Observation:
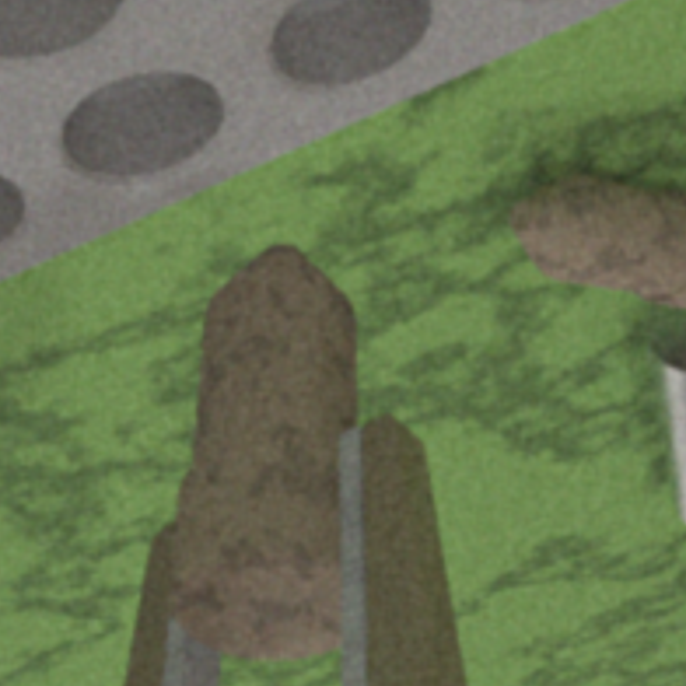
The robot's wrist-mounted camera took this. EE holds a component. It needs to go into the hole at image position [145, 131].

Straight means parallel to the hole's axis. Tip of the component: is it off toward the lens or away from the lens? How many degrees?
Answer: Away from the lens, 15°
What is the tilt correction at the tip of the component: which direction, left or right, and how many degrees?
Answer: Left, 14°
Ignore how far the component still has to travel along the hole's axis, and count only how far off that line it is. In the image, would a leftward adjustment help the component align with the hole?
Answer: Yes
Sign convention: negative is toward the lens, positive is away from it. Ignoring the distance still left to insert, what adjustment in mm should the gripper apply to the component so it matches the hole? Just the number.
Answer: -11
